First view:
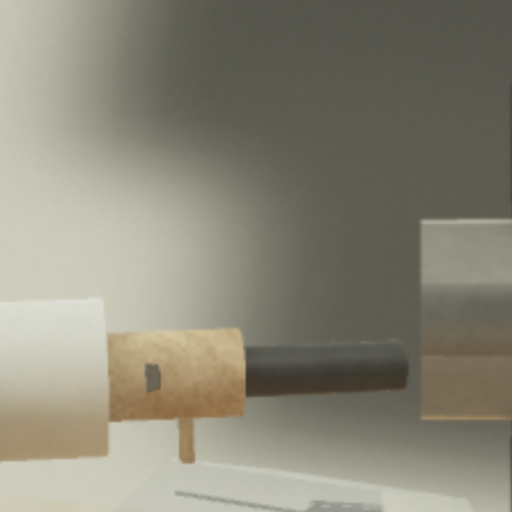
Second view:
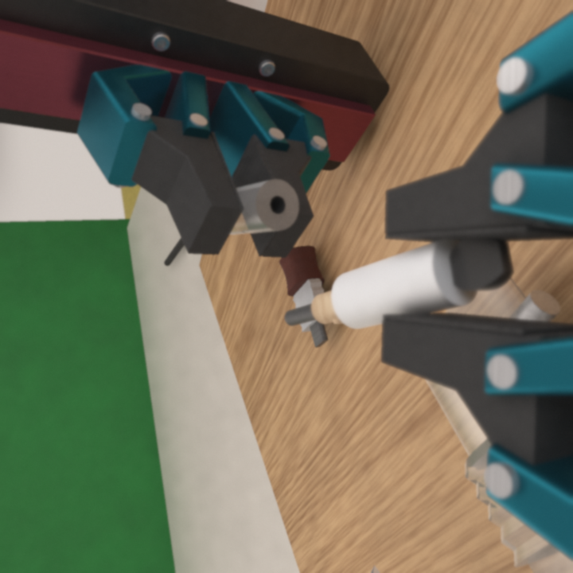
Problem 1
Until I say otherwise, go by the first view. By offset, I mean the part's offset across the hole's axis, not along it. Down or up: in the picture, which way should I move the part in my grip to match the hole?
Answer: up
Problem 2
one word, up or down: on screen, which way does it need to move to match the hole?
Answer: up
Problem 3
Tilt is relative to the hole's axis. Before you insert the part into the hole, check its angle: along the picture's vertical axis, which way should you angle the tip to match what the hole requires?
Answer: Down
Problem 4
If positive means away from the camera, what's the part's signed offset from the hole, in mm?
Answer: +27.4 mm
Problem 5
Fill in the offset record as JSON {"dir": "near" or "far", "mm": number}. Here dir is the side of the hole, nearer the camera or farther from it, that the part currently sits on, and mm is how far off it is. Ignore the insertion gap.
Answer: {"dir": "far", "mm": 27.4}
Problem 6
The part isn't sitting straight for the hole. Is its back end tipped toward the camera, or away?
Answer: Toward
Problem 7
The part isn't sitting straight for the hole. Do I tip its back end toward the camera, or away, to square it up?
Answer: Away
